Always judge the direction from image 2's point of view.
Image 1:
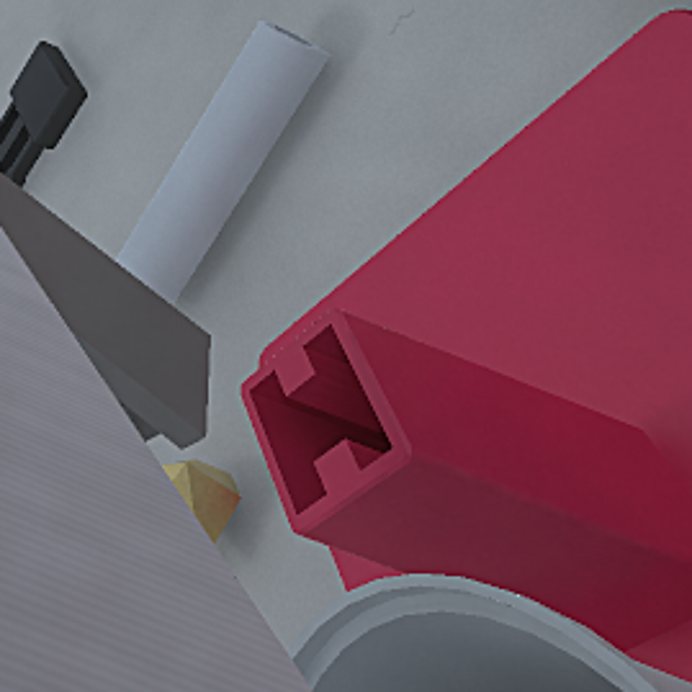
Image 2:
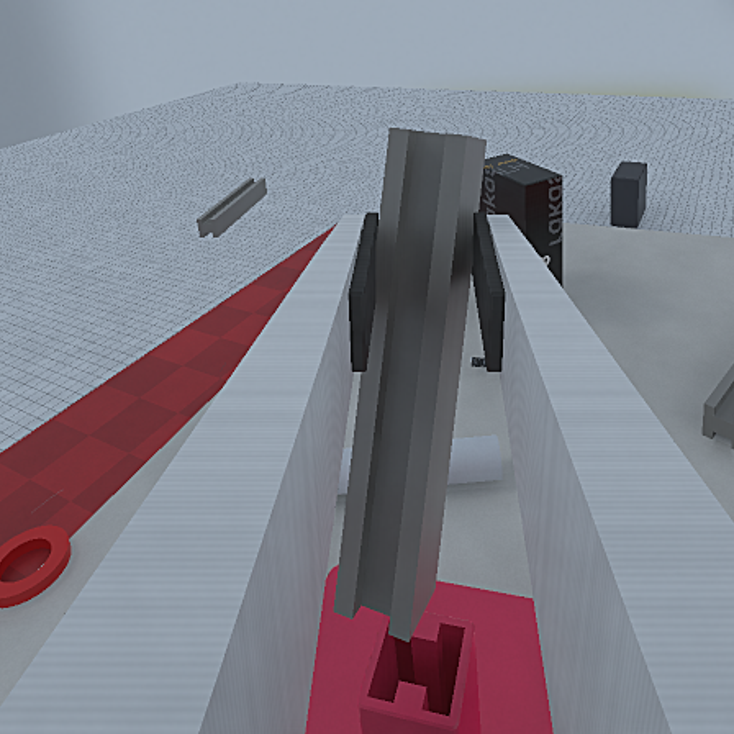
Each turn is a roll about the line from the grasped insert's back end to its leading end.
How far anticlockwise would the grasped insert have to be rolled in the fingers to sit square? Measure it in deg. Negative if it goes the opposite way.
20
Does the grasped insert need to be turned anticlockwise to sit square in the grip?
yes
